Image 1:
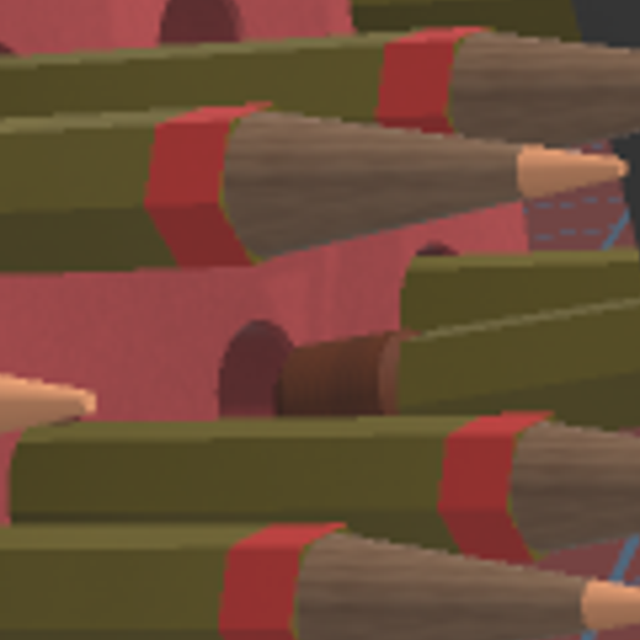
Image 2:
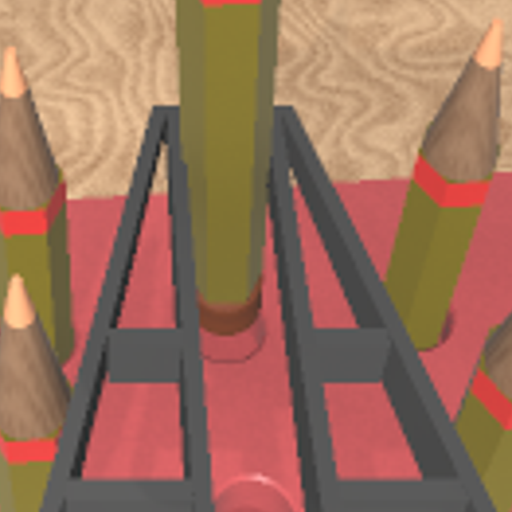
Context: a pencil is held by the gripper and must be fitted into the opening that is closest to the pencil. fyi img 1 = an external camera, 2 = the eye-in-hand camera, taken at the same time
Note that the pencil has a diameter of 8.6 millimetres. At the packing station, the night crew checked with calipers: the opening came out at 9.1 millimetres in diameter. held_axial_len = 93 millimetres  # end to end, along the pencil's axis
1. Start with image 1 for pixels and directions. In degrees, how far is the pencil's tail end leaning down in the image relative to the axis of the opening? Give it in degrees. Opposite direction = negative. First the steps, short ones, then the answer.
Leading end at (302, 413)
20 mm back along its center line: (578, 371)
If it were straight, that would be at (576, 407)
The difference has a component of 36.5 px up in the image
At about 16.23 px/mm, that's 36.5 / 16.23 = 2.2 mm
Its tail end leans asin(2.2 / 20) = 6° that way, so its leading end points down in the image
So: -6

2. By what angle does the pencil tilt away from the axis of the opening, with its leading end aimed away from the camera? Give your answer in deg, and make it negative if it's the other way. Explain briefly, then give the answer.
If it were straight, the pencil would be seen about 56° from end-on
It's seen about 59° from end-on
Its tail end leans 59 - 56 = 3° farther from the camera, so its leading end points closer to the camera
So: -3
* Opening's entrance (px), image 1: (262, 397)
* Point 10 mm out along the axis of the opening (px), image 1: (396, 394)
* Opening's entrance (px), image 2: (225, 322)
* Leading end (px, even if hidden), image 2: (224, 302)
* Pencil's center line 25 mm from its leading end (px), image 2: (225, 207)
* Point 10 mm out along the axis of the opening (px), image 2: (229, 279)
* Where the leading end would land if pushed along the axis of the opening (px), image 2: (223, 313)
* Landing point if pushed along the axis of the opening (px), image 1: (265, 413)

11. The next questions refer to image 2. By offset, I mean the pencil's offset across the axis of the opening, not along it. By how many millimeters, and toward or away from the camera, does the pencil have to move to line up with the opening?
1.0 mm toward the camera.

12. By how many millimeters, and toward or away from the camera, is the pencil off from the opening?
1.0 mm away from the camera.
